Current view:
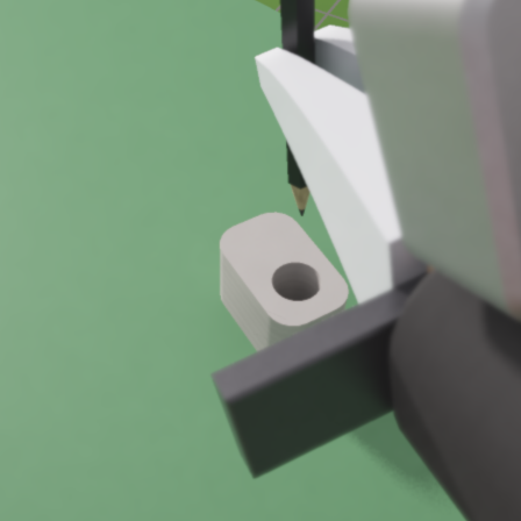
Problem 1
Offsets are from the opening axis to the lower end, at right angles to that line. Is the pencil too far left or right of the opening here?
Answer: left

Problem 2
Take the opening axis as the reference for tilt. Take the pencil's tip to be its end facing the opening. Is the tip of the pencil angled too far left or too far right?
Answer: Too far right

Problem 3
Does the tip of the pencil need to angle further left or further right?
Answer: Further left

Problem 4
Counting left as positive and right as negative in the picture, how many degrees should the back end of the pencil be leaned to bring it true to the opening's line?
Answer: -4.5°

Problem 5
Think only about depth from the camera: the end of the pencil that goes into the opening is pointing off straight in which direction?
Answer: Away from the camera
